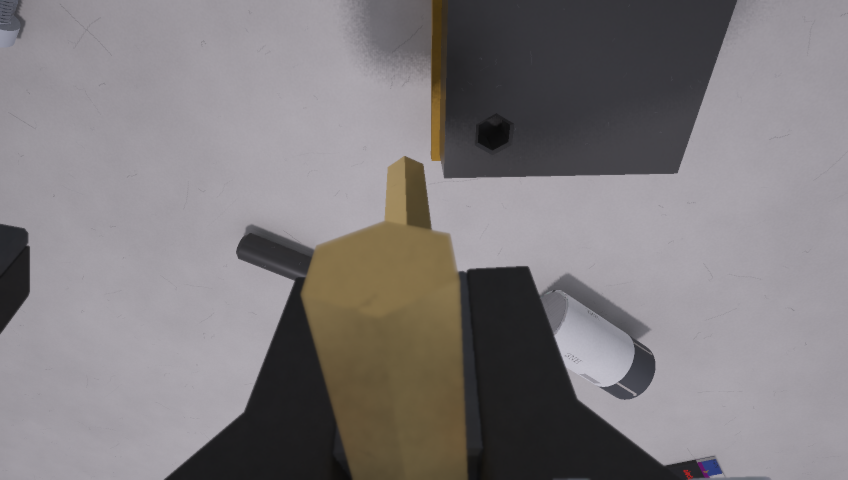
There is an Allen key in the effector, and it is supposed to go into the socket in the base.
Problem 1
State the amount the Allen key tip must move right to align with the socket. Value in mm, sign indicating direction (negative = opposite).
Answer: 24.7
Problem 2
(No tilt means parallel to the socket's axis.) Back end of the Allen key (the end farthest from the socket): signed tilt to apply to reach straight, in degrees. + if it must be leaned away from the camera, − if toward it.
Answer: 2°
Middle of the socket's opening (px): x=494, y=134
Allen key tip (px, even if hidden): x=406, y=174
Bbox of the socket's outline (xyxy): [478, 118, 510, 150]
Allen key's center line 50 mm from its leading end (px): x=411, y=310
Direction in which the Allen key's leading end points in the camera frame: [-0.06, -0.51, 0.86]
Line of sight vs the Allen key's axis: 23°
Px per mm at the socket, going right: 3.6
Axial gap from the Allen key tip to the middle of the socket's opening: 21.8 mm
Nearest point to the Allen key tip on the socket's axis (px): x=510, y=166
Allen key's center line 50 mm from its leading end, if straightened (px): x=409, y=322
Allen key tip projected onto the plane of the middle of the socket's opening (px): x=405, y=140
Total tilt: 3°
